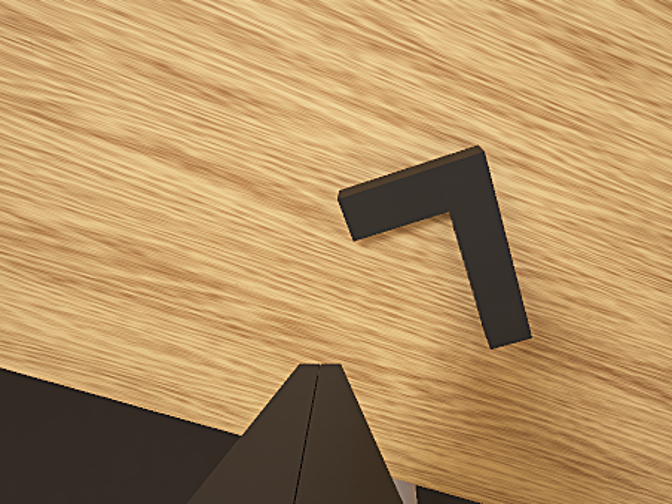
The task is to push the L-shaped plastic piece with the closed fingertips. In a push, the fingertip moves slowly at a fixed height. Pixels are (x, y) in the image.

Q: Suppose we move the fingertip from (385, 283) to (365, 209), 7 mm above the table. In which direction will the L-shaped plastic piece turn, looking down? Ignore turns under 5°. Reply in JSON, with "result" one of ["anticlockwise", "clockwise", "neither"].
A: {"result": "clockwise"}
